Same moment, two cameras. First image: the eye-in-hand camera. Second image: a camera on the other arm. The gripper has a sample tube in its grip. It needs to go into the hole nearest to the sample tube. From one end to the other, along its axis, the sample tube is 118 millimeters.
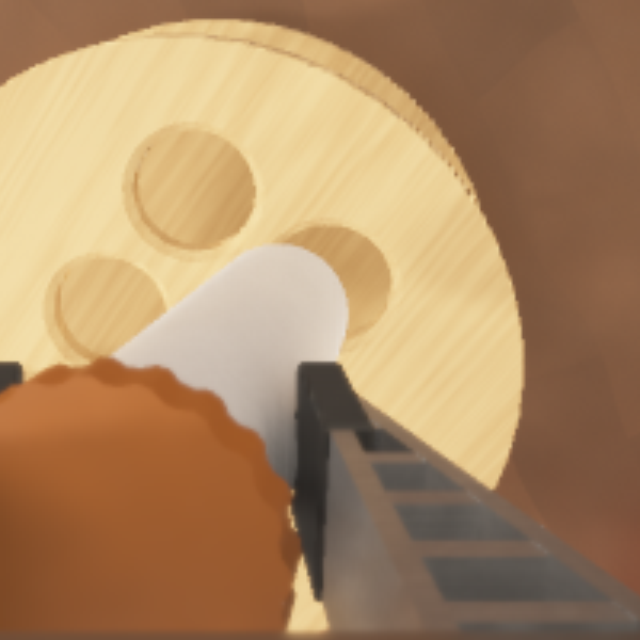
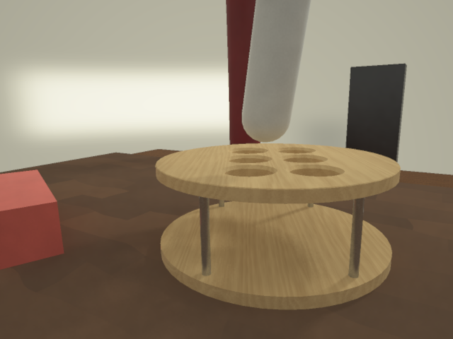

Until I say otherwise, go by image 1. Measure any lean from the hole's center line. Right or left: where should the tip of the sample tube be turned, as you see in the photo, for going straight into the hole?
left
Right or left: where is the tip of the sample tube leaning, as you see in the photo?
right
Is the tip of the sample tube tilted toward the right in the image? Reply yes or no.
yes
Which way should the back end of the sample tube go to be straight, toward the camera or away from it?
Away from the camera, by 8°.
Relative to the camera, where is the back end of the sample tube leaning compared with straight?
Toward the camera
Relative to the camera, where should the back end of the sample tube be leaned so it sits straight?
Away from the camera
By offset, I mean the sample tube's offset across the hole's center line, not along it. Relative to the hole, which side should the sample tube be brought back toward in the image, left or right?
Right
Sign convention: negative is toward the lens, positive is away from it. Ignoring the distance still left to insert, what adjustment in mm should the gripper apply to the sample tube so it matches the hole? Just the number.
1.4
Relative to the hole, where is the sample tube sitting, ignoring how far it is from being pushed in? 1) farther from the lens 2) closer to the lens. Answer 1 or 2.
2
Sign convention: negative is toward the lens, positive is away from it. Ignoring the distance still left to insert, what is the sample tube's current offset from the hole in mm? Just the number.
-1.4
